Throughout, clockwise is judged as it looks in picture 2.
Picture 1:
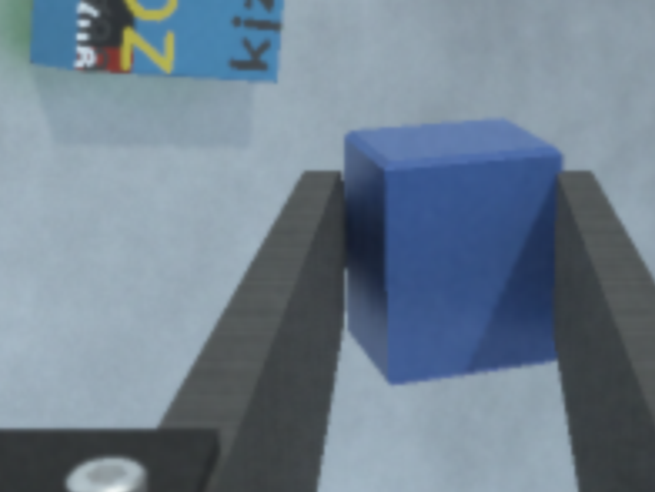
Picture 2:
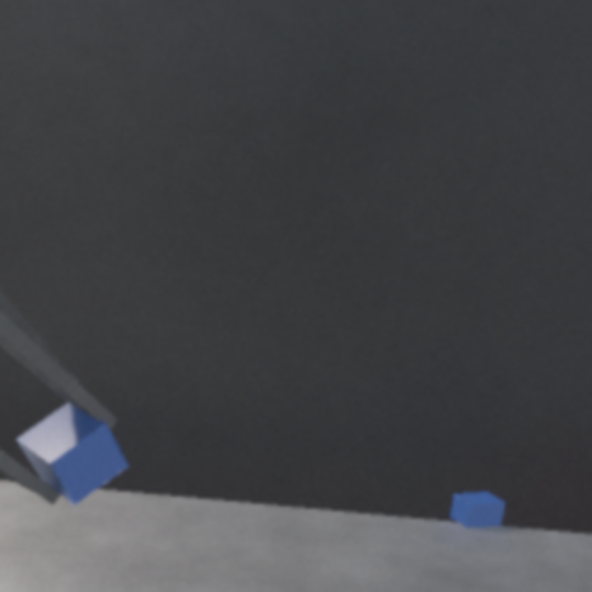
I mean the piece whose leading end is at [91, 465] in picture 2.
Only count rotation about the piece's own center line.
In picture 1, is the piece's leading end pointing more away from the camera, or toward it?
Away

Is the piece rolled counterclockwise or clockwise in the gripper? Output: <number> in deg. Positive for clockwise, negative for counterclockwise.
20
